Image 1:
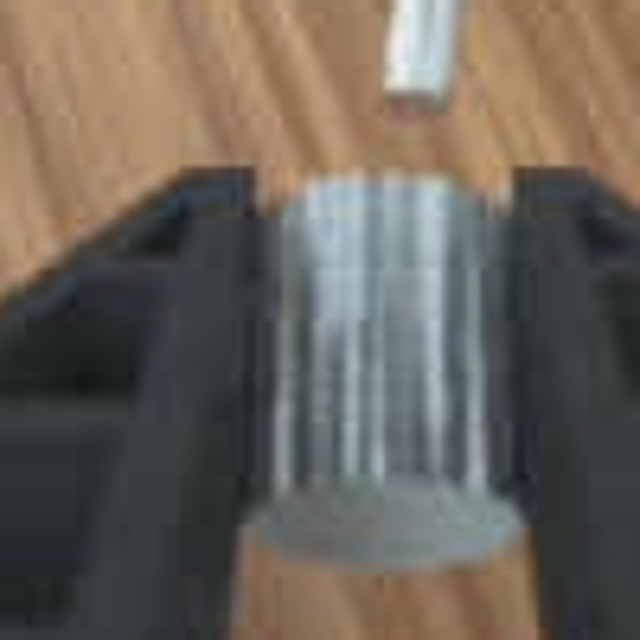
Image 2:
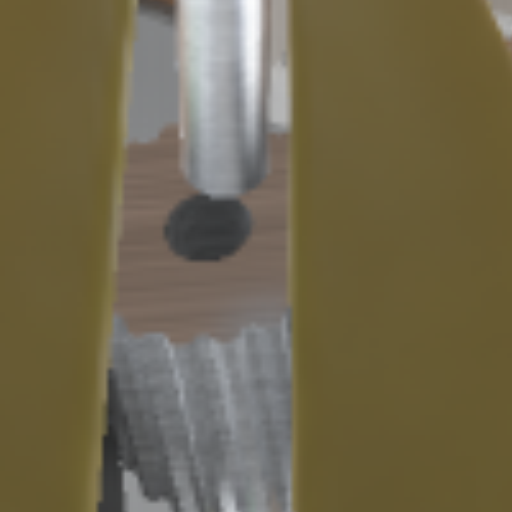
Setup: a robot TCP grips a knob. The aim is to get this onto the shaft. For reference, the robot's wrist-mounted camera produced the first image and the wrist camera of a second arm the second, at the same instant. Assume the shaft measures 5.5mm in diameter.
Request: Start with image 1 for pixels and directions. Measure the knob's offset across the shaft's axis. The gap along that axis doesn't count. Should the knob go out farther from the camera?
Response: No
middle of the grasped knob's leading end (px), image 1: (383, 231)
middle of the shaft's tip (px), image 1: (414, 105)
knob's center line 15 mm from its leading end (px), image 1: (383, 437)
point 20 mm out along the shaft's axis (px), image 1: (382, 370)
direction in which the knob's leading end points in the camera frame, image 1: [0.00, -0.80, 0.60]
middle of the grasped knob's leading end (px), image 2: (208, 226)
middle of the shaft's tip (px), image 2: (225, 162)
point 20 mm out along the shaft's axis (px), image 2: (228, 348)
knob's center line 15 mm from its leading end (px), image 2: (237, 364)
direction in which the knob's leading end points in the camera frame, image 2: [-0.12, -0.75, -0.65]
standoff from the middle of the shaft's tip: 9.2 mm
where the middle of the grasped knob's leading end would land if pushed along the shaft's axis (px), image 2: (206, 137)
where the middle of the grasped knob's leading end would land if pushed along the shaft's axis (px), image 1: (398, 116)
